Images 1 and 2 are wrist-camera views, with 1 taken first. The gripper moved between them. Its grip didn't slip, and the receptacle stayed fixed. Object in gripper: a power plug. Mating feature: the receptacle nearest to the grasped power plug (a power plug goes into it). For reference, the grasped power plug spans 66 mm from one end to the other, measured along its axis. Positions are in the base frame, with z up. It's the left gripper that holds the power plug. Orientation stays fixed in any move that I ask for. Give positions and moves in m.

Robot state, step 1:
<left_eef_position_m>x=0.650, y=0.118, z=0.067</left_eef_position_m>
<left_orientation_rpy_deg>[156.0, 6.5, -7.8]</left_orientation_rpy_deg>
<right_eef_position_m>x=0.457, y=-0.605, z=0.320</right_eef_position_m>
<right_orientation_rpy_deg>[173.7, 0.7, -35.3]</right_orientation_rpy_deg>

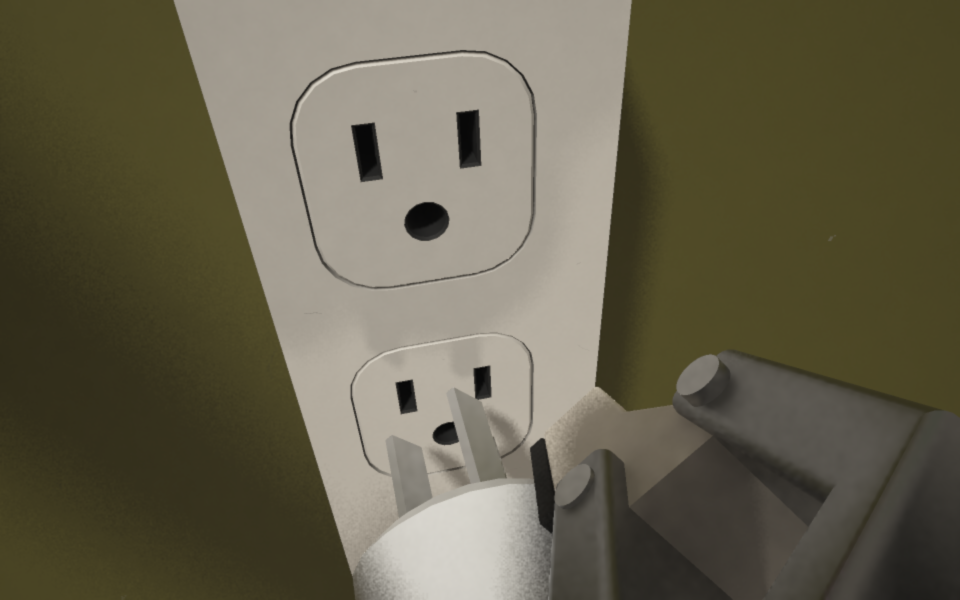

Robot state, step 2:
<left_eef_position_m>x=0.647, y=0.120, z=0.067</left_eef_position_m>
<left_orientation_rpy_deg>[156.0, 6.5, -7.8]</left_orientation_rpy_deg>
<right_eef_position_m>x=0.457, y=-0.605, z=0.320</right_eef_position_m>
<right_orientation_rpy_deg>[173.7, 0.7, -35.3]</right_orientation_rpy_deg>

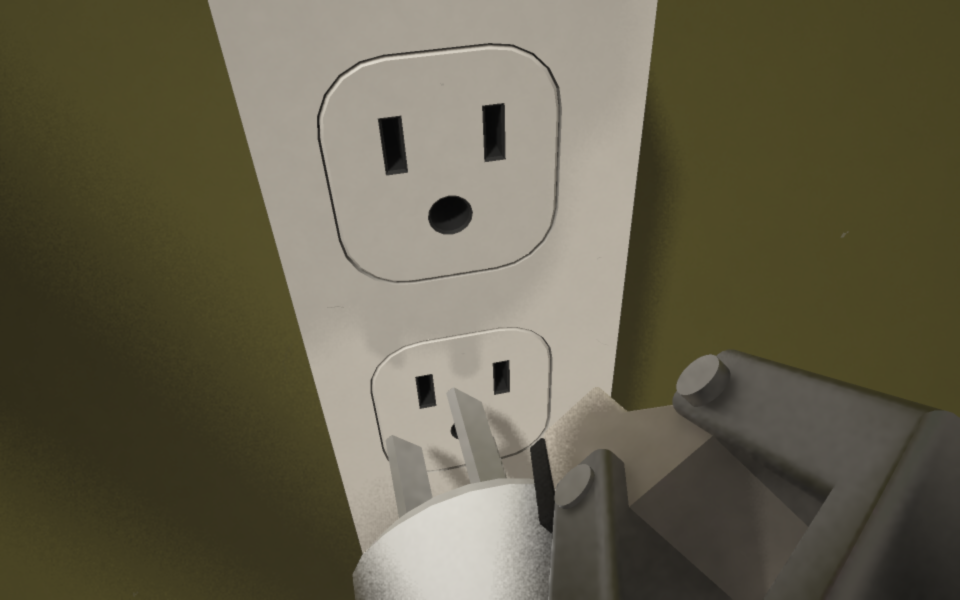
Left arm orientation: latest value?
[156.0, 6.5, -7.8]
